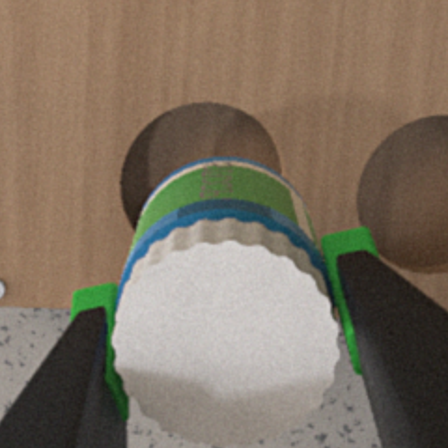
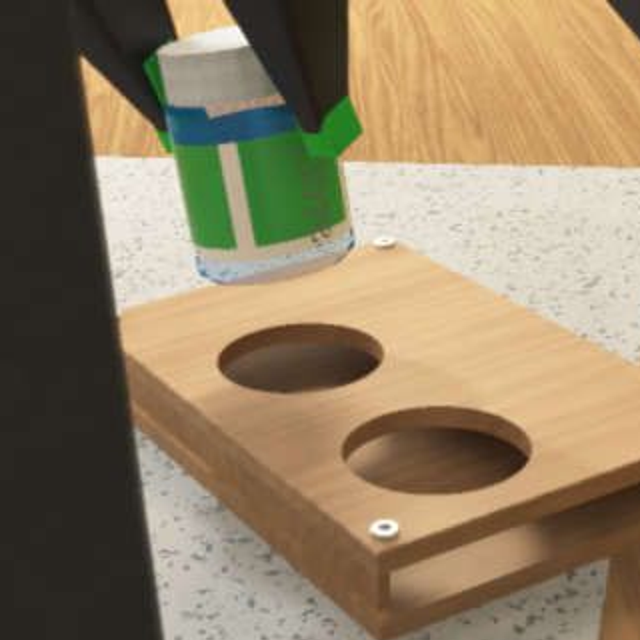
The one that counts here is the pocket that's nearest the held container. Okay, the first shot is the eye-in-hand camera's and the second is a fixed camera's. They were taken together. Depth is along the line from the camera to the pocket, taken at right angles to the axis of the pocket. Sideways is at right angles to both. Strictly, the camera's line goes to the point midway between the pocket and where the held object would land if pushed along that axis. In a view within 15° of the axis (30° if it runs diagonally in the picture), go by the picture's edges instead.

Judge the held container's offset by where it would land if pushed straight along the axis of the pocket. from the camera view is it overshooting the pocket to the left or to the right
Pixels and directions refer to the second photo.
to the left

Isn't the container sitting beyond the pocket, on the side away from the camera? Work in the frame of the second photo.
No

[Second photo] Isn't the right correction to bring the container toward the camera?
No

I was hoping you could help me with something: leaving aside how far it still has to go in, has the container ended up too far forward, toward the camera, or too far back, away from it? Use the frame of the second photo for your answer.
forward

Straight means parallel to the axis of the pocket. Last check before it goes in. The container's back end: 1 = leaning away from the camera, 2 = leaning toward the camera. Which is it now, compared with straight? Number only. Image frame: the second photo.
1

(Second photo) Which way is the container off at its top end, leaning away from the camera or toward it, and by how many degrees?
Away from the camera, 6°

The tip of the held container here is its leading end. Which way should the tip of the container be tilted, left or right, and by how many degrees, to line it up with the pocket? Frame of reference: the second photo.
Left, 6 degrees

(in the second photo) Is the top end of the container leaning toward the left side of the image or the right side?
Left side
